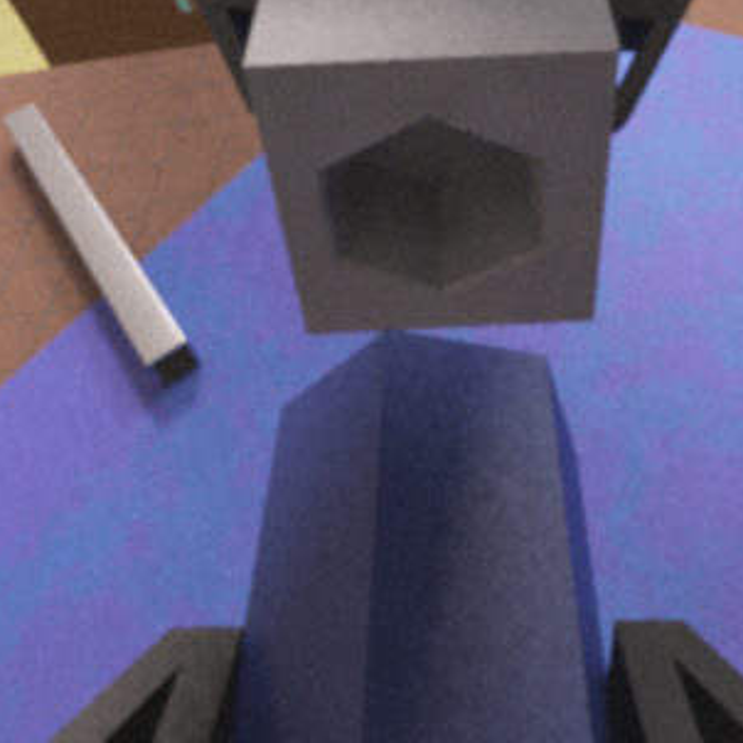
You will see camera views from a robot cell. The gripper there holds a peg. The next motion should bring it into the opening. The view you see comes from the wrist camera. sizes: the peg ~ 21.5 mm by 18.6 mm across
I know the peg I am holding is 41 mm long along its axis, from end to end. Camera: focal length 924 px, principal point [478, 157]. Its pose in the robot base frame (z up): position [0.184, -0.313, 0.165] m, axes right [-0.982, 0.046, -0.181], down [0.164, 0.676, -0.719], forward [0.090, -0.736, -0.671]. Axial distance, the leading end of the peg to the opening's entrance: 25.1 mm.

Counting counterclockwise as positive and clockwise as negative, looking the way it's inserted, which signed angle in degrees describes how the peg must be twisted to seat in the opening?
-12.8°

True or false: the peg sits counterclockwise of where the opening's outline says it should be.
True.

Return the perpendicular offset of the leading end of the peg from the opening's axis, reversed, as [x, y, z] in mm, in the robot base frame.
[0.4, 0.1, -3.7]

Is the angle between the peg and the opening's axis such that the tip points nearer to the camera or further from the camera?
Further

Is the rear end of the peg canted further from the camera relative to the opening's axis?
No

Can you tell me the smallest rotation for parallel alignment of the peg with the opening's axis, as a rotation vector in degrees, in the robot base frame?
[-5, 0, 0]

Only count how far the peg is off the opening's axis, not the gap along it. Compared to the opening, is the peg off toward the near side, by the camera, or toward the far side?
Toward the near side, 3.7 mm.

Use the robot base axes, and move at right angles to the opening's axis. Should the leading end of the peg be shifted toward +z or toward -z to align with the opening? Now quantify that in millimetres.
-z, 3.7 mm

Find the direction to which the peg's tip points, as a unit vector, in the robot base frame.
[0.01, -0.99, -0.11]

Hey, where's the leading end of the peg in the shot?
[433, 429]

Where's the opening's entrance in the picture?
[436, 214]

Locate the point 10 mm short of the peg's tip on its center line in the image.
[432, 563]

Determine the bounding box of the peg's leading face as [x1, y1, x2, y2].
[288, 332, 572, 511]

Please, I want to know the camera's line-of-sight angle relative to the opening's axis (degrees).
45.2 deg

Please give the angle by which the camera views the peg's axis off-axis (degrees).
52.8 deg

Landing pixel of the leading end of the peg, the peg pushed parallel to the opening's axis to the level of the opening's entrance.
[431, 185]

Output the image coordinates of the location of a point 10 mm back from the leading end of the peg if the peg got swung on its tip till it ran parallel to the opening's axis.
[434, 570]

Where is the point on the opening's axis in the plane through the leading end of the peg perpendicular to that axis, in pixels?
[439, 457]
